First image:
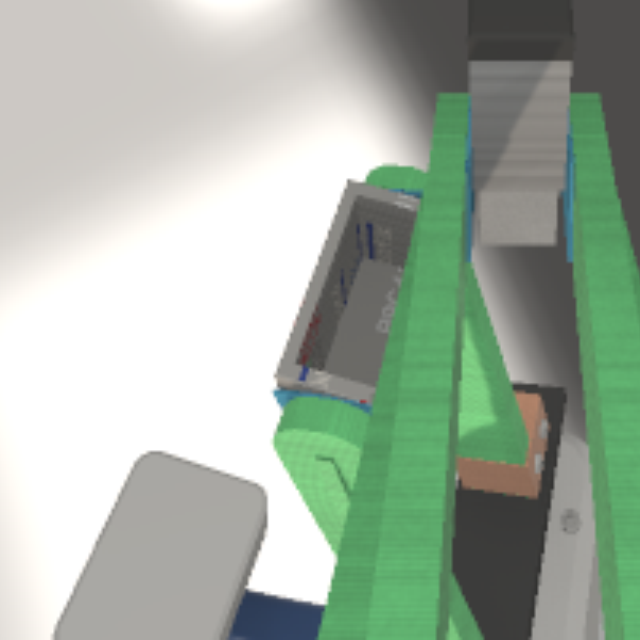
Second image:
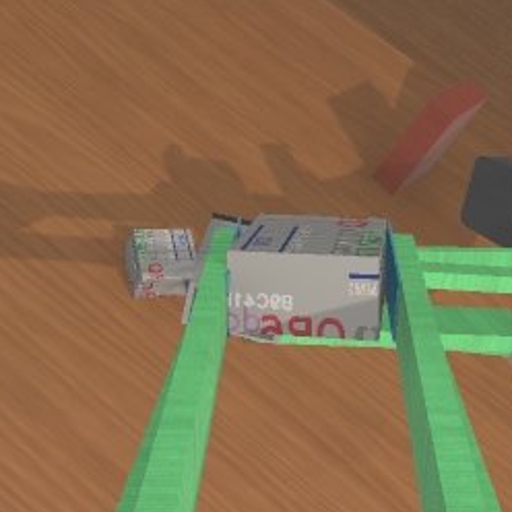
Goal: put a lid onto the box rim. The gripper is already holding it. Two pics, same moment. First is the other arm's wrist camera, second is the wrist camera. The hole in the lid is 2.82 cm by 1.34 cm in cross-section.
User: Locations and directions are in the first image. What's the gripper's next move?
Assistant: Tilt the lid's rear end 3° right and 10° to the near side, pivoting on its leading end. Twist it 14° clockwise, as seen from its rear end. Shift the lid 26.2 mm right and 16.1 mm to the far side. Then push it straight on.
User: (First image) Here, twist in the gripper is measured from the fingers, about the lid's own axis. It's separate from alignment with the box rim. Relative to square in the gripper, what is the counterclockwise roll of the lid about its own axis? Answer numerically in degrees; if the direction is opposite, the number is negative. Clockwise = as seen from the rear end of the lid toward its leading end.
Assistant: 2
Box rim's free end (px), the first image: (517, 173)
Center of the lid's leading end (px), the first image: (366, 285)
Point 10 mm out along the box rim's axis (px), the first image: (517, 208)
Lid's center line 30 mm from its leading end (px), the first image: (372, 348)
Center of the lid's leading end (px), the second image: (322, 250)
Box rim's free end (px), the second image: (234, 313)
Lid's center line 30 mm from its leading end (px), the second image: (303, 292)
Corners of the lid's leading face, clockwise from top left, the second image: (260, 213), (385, 218), (385, 287), (260, 281)
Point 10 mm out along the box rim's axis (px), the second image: (229, 333)
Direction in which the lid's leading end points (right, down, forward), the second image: [0.16, -0.07, 0.99]
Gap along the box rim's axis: 3.5 mm
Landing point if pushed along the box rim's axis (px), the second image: (322, 245)
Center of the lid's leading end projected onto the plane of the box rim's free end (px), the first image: (364, 273)
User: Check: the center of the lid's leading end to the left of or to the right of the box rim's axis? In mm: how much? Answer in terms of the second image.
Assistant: Right, 21.3 mm
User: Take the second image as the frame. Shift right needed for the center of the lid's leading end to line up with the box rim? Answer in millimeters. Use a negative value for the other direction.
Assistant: -21.3
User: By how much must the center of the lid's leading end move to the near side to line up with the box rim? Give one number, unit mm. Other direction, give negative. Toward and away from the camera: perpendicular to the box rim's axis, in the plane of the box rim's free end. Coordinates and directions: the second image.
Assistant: -22.3
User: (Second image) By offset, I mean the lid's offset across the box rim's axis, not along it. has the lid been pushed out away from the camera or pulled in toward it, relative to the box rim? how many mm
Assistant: pulled in toward the camera, 22.3 mm
